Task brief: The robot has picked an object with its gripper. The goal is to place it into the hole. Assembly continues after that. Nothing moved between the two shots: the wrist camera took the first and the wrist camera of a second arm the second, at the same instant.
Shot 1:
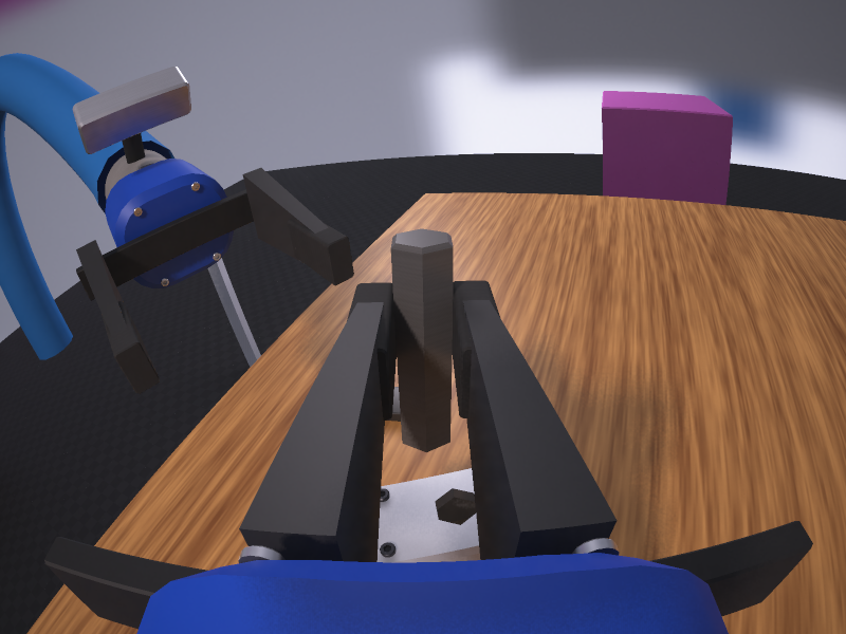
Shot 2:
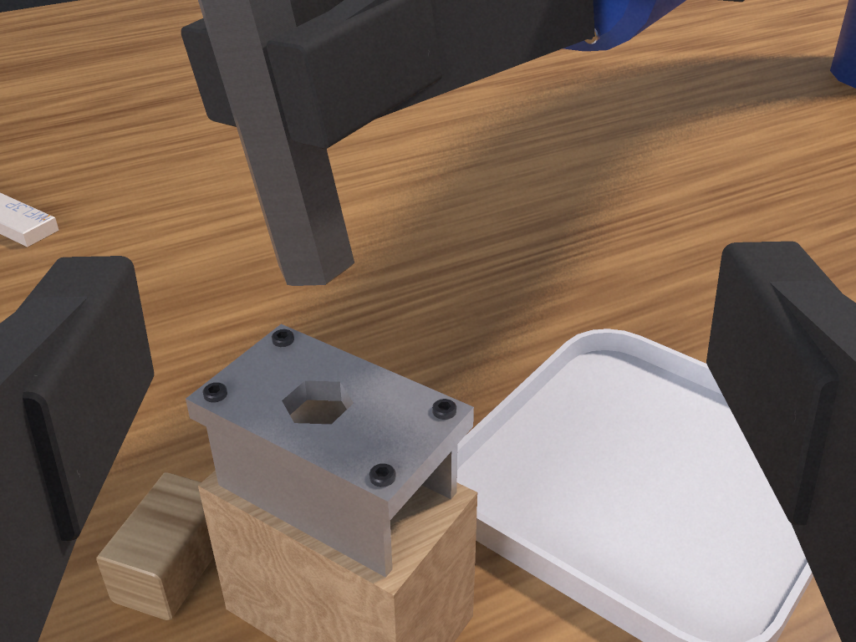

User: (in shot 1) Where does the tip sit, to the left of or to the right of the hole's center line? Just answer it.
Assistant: left

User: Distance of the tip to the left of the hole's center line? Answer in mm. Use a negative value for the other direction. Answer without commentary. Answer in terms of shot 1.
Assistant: 6

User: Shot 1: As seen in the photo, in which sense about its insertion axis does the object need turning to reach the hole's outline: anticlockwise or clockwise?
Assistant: anticlockwise
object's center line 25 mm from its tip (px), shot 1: [424, 377]
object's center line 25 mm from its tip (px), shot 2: [290, 170]
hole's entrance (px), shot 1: [456, 506]
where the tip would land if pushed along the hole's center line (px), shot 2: [331, 413]

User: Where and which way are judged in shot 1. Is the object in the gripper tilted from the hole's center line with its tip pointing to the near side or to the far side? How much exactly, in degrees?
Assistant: 3.7 deg to the near side

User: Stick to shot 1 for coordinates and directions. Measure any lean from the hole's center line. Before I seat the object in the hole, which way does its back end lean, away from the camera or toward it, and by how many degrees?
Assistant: Away from the camera, by 3.7 degrees.
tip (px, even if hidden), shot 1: [426, 436]

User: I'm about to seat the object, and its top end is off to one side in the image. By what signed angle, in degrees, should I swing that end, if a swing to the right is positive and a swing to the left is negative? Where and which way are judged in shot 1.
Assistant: -8.1°

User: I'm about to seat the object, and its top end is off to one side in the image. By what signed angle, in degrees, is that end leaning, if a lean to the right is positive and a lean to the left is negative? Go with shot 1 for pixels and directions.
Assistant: 8.1°
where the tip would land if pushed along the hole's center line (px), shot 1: [442, 506]
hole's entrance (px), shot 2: [317, 401]
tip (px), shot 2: [317, 268]

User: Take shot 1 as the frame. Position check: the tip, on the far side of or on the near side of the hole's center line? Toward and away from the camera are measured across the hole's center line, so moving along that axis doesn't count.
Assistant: far side
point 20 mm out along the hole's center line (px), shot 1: [451, 478]
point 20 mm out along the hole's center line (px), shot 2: [311, 342]

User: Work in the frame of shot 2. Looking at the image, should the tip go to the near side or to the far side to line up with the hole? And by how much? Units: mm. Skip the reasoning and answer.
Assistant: 5 mm to the far side

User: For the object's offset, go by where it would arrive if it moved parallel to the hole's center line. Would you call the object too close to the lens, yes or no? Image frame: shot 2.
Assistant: Yes
